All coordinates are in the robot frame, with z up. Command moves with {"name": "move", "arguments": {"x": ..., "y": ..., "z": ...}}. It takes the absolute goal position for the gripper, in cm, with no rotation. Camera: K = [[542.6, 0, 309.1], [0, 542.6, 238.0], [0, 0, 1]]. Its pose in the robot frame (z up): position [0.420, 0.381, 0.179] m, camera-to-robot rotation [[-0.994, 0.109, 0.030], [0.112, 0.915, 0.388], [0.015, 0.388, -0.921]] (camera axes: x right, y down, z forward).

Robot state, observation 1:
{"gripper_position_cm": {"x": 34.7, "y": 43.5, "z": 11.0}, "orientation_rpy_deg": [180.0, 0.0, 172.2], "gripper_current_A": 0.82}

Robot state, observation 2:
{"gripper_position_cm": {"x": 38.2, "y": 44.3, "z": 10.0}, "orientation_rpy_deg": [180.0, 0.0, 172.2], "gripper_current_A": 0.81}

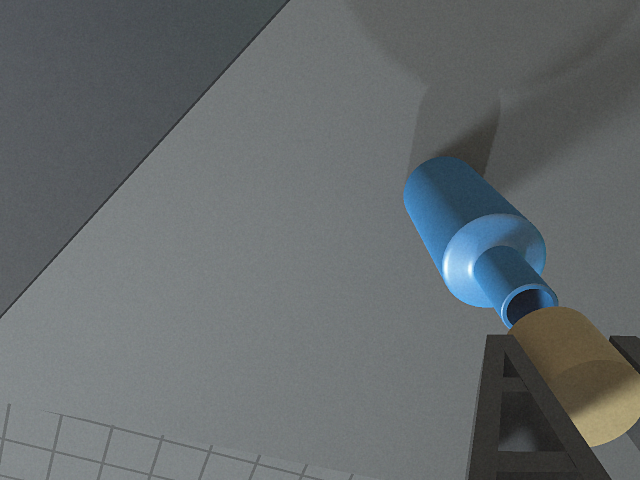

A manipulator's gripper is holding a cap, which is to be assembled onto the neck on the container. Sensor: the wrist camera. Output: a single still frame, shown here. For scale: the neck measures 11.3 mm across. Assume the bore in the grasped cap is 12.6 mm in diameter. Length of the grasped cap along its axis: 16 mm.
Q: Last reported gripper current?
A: 0.81 A
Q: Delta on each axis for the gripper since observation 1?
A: {"x": 3.5, "y": 0.8, "z": -1.0}
